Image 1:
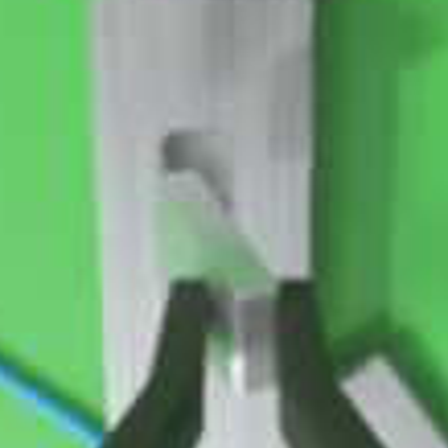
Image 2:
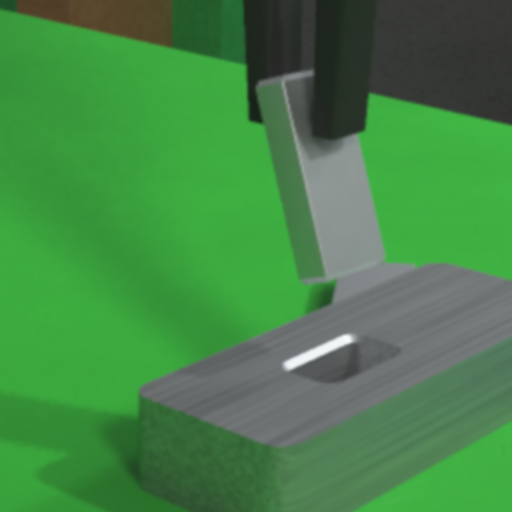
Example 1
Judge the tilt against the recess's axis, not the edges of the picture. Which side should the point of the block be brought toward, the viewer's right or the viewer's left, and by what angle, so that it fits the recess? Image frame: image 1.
The viewer's right, 20°

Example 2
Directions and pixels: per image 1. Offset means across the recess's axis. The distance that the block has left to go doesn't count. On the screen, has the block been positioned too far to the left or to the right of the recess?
It has been positioned too far to the left.

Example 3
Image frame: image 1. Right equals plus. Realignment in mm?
3 mm

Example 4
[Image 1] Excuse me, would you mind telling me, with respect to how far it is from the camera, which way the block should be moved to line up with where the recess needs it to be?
Farther from the camera
